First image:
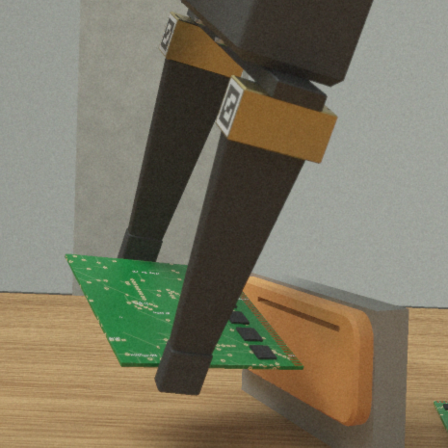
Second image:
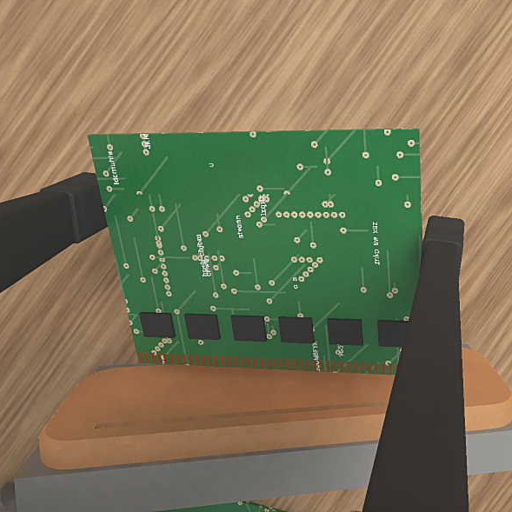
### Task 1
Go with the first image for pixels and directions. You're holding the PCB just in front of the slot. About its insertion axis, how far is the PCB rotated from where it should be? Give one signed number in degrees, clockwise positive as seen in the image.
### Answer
+19°
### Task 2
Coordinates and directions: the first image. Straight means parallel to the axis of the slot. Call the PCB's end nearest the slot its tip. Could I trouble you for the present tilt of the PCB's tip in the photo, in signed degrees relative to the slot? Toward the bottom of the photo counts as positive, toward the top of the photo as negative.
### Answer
+6°
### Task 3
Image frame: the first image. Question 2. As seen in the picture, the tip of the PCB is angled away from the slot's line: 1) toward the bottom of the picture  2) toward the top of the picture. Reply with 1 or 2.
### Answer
1
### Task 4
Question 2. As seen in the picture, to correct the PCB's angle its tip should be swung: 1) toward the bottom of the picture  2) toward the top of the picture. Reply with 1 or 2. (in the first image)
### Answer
2
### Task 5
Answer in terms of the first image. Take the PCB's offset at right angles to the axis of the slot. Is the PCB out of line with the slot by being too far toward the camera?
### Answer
No
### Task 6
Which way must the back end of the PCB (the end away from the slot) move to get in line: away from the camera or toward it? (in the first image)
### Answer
Away from the camera
